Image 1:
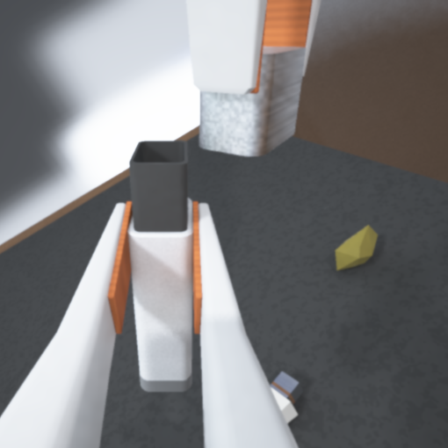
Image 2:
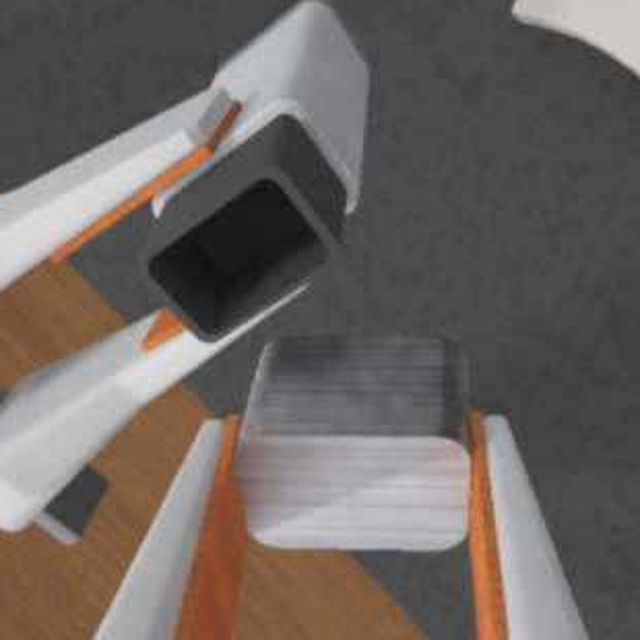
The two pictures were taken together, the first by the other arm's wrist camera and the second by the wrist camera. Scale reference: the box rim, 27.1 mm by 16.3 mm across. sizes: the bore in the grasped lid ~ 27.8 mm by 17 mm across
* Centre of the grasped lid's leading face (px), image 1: [248, 139]
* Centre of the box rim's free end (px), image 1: [160, 151]
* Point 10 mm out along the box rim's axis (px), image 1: [159, 116]
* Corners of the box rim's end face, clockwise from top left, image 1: [138, 140], [187, 140], [187, 164], [127, 164]
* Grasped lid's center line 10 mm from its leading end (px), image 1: [251, 105]
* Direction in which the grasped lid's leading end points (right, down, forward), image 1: [0.02, 0.86, 0.51]
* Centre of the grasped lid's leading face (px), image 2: [366, 392]
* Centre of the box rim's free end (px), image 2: [237, 261]
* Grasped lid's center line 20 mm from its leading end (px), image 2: [356, 474]
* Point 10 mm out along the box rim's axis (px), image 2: [227, 295]
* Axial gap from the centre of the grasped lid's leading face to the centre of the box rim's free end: 3 mm
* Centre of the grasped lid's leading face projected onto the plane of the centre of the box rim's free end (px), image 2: [366, 383]
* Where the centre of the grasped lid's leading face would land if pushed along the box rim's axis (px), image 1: [247, 148]
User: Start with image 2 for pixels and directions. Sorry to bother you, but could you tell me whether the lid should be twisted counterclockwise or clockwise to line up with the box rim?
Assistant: Counterclockwise
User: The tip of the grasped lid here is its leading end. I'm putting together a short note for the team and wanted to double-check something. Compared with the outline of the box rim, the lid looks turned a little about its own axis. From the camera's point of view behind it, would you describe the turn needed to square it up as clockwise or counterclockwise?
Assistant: Counterclockwise
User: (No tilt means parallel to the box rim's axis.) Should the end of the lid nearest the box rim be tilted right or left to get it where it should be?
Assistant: left
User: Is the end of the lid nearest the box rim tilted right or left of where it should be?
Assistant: right
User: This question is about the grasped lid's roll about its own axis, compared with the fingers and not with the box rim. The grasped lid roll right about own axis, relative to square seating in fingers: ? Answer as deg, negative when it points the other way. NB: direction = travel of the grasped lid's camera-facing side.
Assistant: 0
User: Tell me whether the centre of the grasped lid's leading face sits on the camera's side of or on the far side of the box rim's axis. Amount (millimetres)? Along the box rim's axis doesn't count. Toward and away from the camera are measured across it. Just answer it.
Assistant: Far side, 16 mm
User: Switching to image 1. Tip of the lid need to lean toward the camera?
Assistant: Yes
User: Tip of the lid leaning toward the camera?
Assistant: No
